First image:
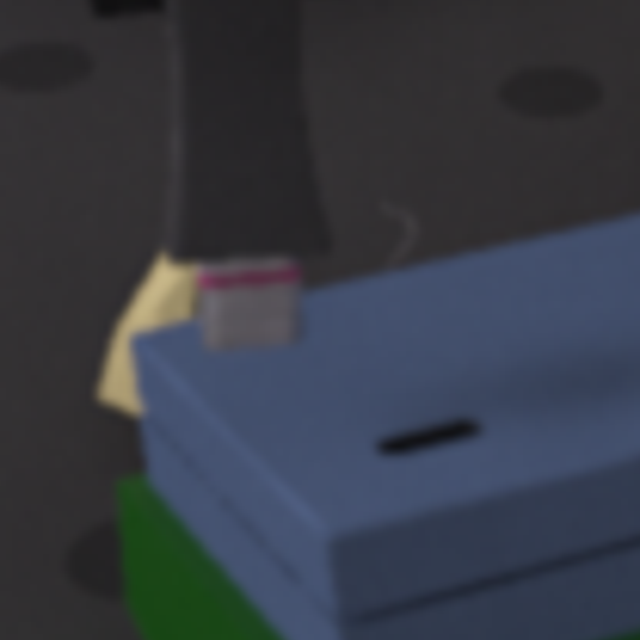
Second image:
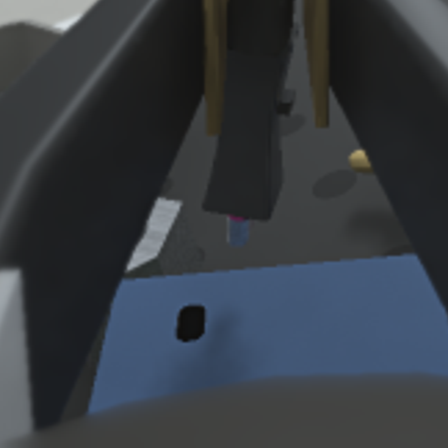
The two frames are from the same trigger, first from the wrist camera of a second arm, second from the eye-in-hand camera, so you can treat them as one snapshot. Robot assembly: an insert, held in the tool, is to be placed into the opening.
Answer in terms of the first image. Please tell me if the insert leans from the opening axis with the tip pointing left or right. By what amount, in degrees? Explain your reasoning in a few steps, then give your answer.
Tip at (254, 343)
20 mm back along its center line: (237, 75)
If it were straight, that would be at (218, 84)
The difference has a component of 19.1 px right
At about 13.97 px/mm, that's 19.1 / 13.97 = 1.4 mm
Its rear end leans asin(1.4 / 20) = 4° that way, so its tip points left
Final answer: Left, 4 degrees

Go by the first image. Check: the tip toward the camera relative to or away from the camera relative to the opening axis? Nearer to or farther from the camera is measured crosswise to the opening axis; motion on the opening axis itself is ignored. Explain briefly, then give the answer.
The first image: tip at (254, 343), opening at (429, 437)
The second image: tip at (240, 231), opening at (191, 322)
Let g be the gap along the axis, d the offset away from the first image's camera, and s the offset to the right in the first image
s ≈ -11.8 mm
In the first image it looks 8.6 mm out along the axis: 0.93 g + 0.36 d + 0.01 s = 8.6
In the second image it looks 8.3 mm across the axis (right is positive): 0.93 d - 0.37 s = 8.3
Solving: g = 7.7 mm, d = 4.2 mm
Final answer: Away

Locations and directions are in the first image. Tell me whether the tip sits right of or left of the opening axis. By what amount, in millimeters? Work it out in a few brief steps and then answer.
Tip at (254, 343), opening at (429, 437)
Gap along the axis ≈ 7.7 mm
Pushed straight in, it lands at (267, 440)
Its miss has a component of 161.1 px left
Scale that way ≈ 13.62 px/mm
Offset = 161.1 / 13.62 = 11.8 mm
Final answer: Left, 11.8 mm

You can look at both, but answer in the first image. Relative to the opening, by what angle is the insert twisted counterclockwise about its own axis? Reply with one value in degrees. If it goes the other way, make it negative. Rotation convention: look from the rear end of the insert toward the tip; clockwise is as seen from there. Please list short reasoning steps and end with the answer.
Across its tip, its midline runs from (203, 347) to (304, 339)
Matched to the opening, that would run from (204, 349) to (302, 336)
So it's rolled about 13° clockwise
Final answer: -13

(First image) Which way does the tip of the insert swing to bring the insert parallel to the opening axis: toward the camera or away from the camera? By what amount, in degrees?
Away, 8 degrees

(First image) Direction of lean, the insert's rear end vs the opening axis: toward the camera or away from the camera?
Away

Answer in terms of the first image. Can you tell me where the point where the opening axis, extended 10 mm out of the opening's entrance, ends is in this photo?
(413, 310)

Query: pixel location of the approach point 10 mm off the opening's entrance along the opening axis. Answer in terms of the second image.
(188, 260)

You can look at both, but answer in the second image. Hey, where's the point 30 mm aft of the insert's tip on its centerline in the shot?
(256, 62)

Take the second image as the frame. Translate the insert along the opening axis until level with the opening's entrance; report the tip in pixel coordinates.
(241, 276)
